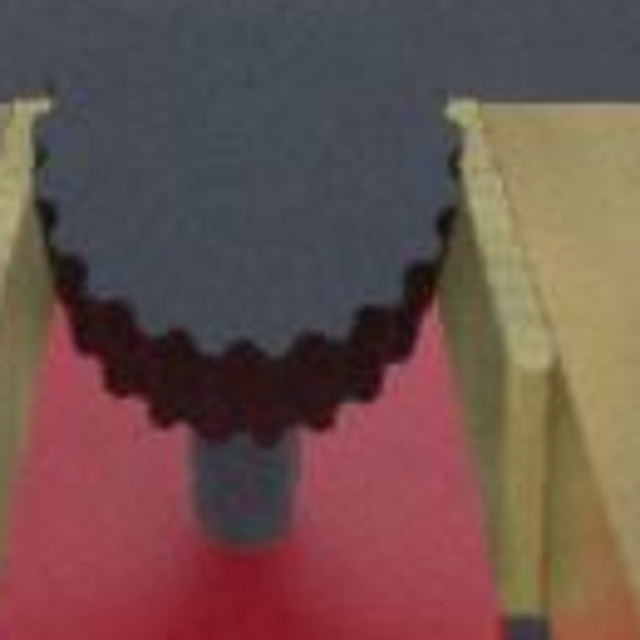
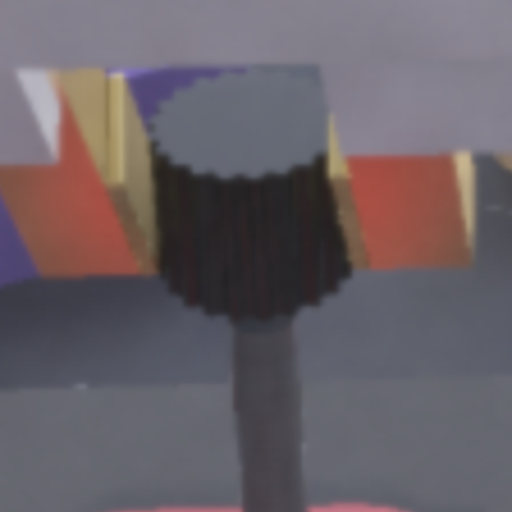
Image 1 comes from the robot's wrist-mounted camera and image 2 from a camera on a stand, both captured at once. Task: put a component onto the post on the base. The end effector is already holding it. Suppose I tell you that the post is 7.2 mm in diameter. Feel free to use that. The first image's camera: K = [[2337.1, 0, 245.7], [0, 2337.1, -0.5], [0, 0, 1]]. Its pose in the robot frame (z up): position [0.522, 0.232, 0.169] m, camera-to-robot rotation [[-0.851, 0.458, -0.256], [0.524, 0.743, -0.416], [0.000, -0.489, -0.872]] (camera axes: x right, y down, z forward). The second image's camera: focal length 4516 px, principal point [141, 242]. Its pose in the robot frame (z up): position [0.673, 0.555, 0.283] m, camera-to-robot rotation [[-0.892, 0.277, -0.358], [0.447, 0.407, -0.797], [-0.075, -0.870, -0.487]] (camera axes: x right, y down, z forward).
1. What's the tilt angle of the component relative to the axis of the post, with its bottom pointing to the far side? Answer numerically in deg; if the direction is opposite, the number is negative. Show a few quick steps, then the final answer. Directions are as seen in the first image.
Bottom at [245, 260]
10 mm back along its center line: [246, 197]
If it were straight, that would be at [245, 180]
The difference has a component of 16.8 px to the near side
At about 18.53 px/mm, that's 16.8 / 18.53 = 0.9 mm
Its tail end leans asin(0.9 / 10) = 5° that way, so its bottom points to the far side
Answer: +5
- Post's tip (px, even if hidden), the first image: [245, 302]
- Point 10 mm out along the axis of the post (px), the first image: [245, 229]
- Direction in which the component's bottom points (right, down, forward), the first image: [-0.01, 0.41, 0.91]
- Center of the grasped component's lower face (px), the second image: [257, 264]
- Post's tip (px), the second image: [261, 316]
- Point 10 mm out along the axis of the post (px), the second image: [255, 232]
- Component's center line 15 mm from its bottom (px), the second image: [248, 143]
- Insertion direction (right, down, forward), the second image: [0.08, 0.87, 0.49]
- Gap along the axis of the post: 6.2 mm
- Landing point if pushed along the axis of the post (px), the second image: [261, 316]
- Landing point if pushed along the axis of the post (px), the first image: [245, 304]

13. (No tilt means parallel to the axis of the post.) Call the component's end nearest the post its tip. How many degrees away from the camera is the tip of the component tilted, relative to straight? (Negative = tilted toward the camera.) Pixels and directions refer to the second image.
5°
